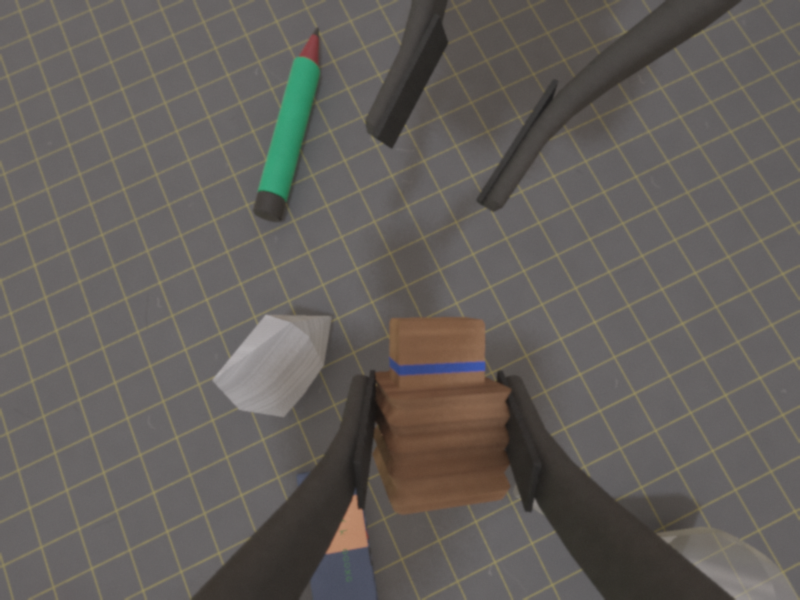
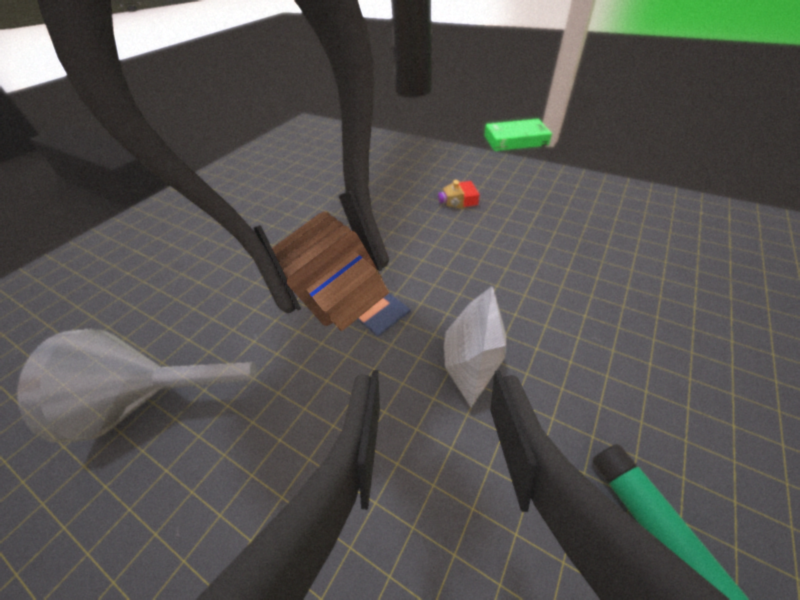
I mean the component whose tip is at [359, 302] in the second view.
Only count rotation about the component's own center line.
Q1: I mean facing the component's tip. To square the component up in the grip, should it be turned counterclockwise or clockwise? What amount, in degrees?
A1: 15° clockwise

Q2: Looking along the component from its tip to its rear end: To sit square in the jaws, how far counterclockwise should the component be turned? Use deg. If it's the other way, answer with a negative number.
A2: -15

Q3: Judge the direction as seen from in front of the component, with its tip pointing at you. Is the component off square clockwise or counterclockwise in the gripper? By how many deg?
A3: 15° counterclockwise
